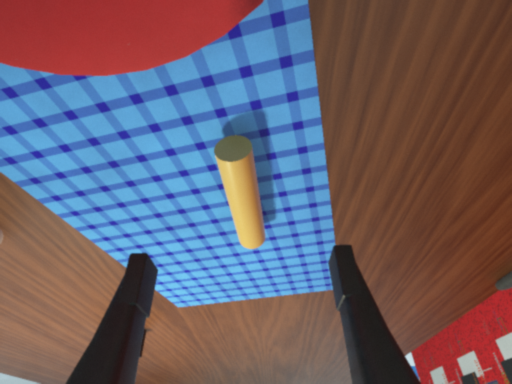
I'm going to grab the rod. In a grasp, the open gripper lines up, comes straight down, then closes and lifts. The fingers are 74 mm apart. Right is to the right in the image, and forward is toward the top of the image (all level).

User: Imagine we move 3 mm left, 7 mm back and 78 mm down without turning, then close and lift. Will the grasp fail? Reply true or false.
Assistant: false

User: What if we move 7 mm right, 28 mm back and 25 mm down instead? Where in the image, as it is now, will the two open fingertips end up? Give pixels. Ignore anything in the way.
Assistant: [187, 242] and [324, 237]

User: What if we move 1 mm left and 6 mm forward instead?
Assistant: [148, 255] and [331, 247]

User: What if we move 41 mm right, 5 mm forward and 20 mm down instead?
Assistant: [250, 213] and [417, 206]

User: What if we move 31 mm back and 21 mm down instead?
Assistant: [175, 251] and [312, 246]

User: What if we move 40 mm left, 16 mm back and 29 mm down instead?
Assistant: [93, 226] and [236, 220]

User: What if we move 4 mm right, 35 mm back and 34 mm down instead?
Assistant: [185, 235] and [315, 229]

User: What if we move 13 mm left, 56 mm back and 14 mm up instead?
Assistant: [150, 334] and [289, 329]

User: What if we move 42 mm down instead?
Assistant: [168, 185] and [315, 178]
